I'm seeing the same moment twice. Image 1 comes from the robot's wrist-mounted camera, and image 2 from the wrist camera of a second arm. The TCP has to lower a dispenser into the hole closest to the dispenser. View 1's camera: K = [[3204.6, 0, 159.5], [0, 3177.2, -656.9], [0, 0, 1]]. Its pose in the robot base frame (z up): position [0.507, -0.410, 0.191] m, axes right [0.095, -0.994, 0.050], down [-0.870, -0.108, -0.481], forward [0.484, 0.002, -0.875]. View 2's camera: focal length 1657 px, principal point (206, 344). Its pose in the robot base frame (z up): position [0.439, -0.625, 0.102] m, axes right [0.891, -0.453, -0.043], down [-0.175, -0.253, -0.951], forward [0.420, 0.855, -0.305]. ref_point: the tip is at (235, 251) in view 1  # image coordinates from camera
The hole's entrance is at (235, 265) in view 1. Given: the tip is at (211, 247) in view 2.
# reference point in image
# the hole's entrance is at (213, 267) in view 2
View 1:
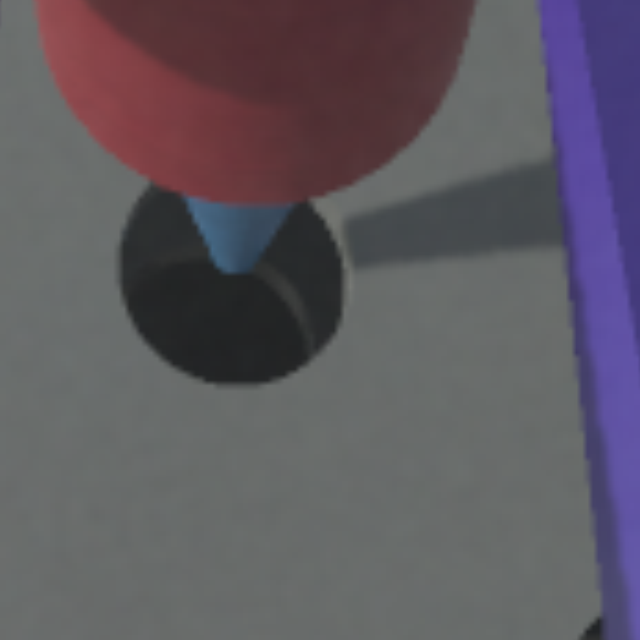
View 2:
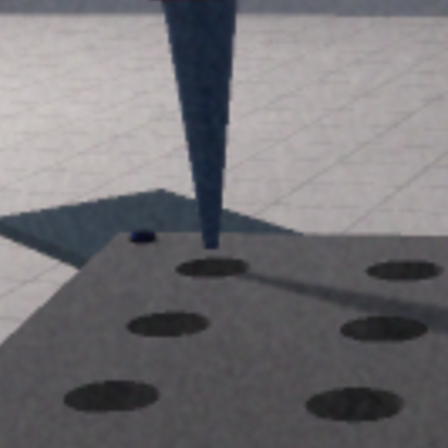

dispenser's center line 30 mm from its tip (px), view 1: (249, 46)
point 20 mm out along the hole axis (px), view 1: (270, 156)
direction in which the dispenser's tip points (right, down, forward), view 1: [0.00, 0.51, 0.86]
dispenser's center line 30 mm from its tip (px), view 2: (201, 36)
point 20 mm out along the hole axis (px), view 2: (207, 130)
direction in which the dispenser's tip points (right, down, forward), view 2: [0.05, 0.97, 0.25]
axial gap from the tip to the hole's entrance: 3 mm
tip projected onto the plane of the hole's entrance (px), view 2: (212, 267)
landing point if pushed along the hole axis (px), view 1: (231, 265)
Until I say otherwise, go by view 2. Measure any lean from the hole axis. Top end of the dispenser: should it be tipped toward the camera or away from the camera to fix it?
toward
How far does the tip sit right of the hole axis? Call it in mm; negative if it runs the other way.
0
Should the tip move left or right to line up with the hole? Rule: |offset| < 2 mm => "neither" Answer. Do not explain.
neither
